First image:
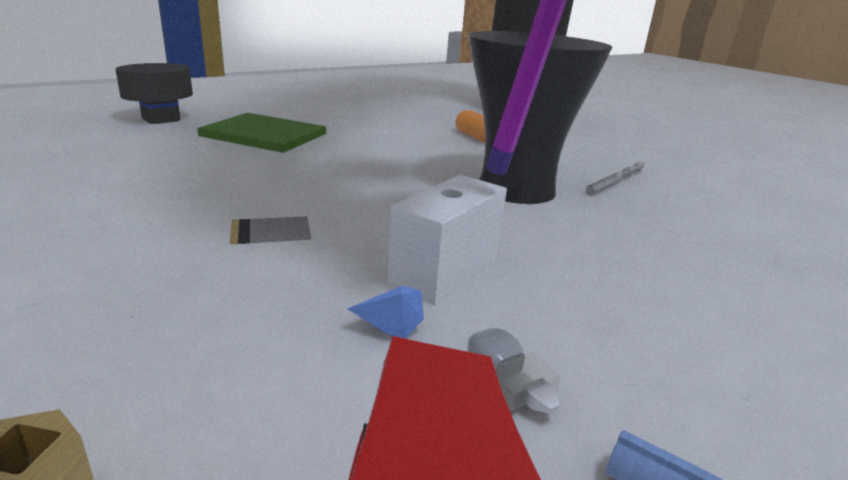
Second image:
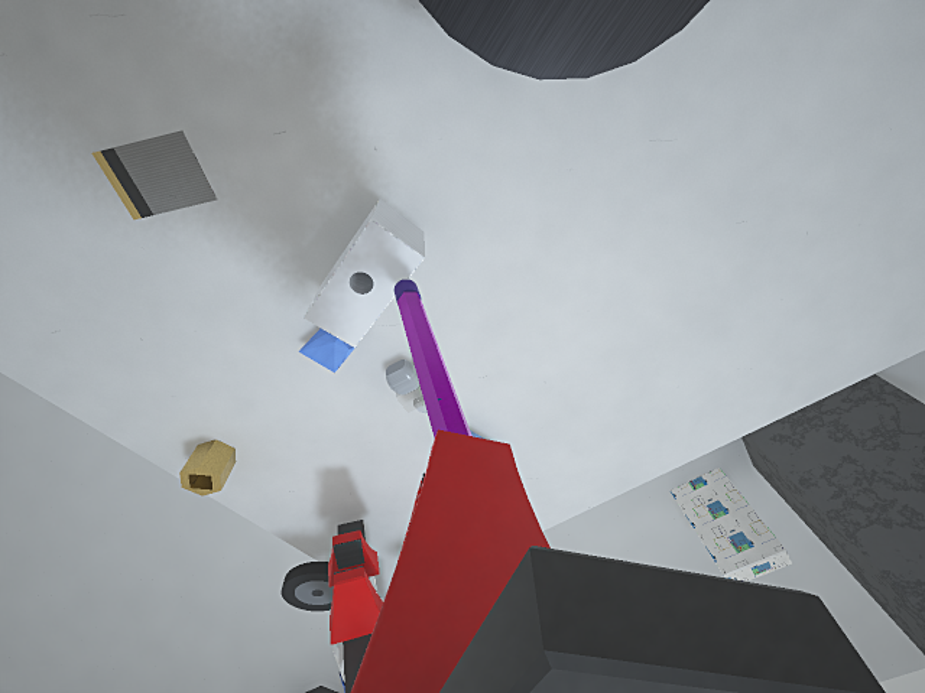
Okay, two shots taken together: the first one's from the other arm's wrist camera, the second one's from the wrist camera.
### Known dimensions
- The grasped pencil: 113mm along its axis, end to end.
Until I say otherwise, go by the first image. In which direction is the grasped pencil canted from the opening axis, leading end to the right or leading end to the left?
left
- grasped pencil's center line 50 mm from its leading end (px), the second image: [428, 359]
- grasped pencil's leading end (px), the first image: [495, 170]
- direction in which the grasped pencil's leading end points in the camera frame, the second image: [-0.26, -0.56, 0.79]
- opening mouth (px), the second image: [361, 283]
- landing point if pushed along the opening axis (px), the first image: [492, 194]
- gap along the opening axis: 11.4 mm

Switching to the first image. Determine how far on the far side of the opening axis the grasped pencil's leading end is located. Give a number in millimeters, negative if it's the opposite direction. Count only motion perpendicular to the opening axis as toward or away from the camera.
5.1
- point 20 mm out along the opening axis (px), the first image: [455, 152]
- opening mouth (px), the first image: [451, 193]

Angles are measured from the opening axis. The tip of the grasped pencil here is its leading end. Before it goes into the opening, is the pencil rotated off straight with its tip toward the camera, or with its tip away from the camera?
It's rotated with its tip away from the camera.

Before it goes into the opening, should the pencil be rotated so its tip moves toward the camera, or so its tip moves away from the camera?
It should be rotated so its tip moves toward the camera.
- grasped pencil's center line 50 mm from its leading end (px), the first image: [532, 62]
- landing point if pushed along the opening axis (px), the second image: [406, 278]
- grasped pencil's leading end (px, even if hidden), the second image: [405, 288]

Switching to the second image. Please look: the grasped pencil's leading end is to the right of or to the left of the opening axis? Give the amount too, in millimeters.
right, 18.4 mm

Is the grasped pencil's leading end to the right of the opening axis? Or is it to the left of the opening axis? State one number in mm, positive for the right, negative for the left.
18.4
